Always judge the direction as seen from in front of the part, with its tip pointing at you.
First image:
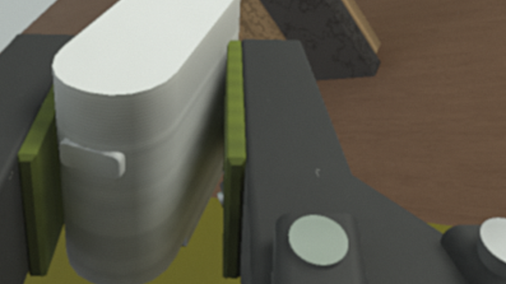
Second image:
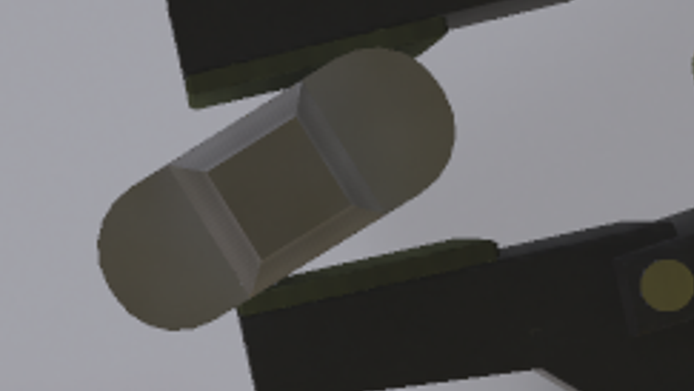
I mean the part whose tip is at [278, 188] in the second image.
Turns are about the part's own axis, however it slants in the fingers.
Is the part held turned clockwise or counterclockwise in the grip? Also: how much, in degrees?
Counterclockwise, 19.0°
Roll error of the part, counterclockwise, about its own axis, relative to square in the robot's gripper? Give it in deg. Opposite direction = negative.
19.0
